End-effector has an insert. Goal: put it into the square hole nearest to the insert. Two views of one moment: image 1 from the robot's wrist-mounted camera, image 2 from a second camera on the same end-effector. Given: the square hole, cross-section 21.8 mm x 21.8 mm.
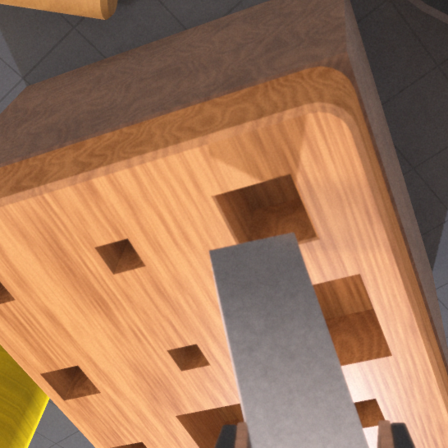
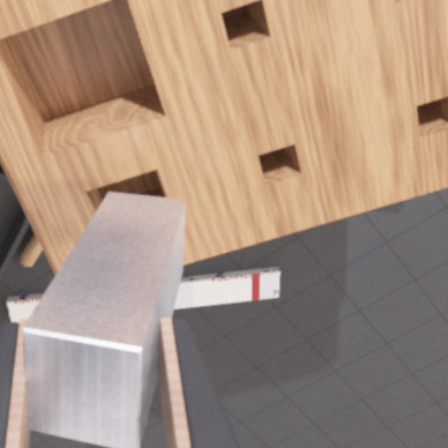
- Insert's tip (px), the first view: x=254, y=266
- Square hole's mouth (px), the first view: x=266, y=217
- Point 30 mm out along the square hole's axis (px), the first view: x=255, y=294
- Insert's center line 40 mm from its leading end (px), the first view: x=294, y=411
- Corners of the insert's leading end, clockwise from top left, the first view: x=210, y=249, x=291, y=232, x=292, y=280, x=219, y=297
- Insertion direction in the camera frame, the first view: [0.04, -0.59, 0.81]
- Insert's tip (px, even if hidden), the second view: x=146, y=230
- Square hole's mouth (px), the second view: x=132, y=210
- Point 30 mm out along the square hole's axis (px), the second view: x=144, y=279
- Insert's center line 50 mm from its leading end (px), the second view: x=102, y=336
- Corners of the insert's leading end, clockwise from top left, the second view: x=110, y=192, x=184, y=200, x=181, y=268, x=109, y=259
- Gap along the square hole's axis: 15 mm
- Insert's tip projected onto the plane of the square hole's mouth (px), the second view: x=139, y=199
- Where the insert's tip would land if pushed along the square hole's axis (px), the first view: x=259, y=229
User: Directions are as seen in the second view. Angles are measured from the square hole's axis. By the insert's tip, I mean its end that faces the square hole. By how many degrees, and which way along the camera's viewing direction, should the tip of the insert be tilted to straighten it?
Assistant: 15° toward the camera
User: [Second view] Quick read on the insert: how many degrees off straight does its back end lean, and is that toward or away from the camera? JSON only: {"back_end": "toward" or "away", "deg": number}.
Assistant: {"back_end": "toward", "deg": 15}
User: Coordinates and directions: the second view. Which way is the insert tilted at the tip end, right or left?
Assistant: Right
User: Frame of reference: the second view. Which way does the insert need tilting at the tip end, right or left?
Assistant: Left
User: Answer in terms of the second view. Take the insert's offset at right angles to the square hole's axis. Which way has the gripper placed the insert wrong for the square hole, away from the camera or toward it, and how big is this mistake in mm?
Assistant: Toward the camera, 4 mm.
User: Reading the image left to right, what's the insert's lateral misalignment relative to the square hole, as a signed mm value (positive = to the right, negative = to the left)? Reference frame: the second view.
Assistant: +3 mm
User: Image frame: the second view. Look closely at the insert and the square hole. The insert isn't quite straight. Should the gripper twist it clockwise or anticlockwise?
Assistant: anticlockwise
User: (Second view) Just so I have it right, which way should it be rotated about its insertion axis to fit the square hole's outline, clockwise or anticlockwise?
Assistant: Anticlockwise
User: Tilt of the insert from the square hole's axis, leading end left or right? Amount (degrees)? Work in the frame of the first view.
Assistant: Left, 19 degrees
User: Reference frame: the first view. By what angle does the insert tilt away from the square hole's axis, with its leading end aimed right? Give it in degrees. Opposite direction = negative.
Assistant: -19
